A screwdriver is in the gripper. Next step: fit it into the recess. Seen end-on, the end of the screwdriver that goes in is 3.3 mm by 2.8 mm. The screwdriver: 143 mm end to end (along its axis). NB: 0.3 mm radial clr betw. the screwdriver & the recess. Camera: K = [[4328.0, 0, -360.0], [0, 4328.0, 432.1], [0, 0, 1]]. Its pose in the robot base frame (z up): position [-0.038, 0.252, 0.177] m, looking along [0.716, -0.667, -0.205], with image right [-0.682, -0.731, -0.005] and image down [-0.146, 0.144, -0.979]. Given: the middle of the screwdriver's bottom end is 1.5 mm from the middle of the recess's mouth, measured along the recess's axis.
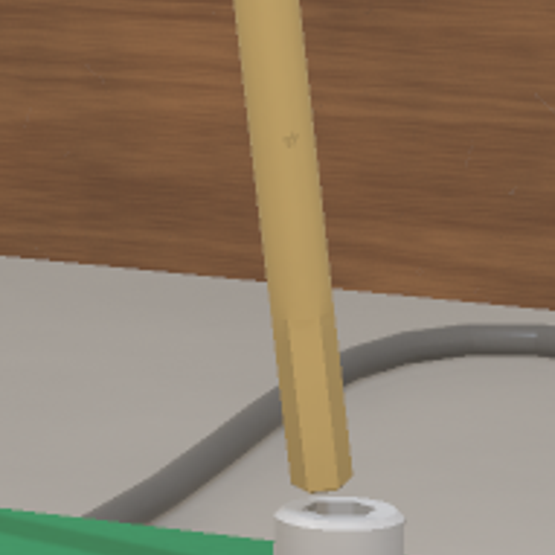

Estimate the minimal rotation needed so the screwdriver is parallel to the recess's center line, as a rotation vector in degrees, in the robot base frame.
[13, 1, 0]
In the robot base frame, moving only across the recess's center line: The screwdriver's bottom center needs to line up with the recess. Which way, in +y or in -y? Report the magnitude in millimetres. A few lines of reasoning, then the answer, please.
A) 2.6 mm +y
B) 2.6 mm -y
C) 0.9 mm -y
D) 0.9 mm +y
Move right ≈ 0.9 mm, along [-0.79, -0.61, 0.00]
Move away from the camera ≈ 0.5 mm, along [0.61, -0.79, 0.00]
y: 0.9 × -0.61 + 0.5 × -0.79 = -0.9 mm
So: C
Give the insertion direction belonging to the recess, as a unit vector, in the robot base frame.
[0.00, 0.00, -1.00]
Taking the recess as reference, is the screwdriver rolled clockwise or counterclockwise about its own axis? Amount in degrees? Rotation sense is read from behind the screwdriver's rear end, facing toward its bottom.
6° clockwise
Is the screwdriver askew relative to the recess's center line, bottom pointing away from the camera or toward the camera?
away
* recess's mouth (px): (339, 508)
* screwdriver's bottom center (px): (322, 483)
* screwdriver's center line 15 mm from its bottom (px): (291, 219)
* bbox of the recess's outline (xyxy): [303, 501, 375, 516]
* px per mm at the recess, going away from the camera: 4.1
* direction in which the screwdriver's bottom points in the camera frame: [0.16, 0.92, 0.36]
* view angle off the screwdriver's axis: 67°
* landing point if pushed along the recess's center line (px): (321, 510)
